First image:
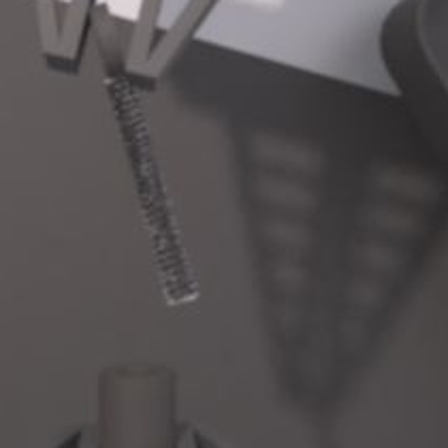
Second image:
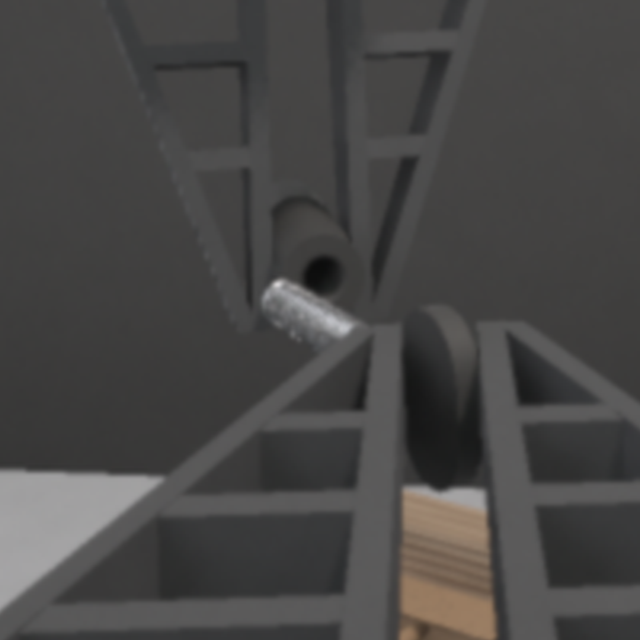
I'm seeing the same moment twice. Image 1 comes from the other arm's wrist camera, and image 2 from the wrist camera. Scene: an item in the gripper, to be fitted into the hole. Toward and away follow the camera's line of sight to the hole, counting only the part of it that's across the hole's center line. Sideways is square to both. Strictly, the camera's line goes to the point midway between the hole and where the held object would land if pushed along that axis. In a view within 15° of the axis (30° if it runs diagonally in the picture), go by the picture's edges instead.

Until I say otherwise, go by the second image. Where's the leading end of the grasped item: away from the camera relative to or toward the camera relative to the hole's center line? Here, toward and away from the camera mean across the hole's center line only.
toward

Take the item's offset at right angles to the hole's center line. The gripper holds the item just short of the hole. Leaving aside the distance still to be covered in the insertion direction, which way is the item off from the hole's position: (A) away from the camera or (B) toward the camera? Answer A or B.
B

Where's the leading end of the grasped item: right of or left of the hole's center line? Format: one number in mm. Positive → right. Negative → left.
-4.8

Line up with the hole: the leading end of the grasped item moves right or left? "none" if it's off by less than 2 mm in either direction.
right
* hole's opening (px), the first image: [137, 370]
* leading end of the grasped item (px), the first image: [183, 300]
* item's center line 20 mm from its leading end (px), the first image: [135, 135]
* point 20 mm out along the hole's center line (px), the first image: [137, 195]
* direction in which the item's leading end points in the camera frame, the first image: [0.28, 0.95, -0.15]
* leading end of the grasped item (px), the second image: [280, 301]
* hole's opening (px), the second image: [322, 278]
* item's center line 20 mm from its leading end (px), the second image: [372, 356]
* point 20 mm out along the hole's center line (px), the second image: [355, 336]
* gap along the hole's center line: 7.9 mm
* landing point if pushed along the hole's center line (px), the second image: [271, 280]
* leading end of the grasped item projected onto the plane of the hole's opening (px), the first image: [184, 370]
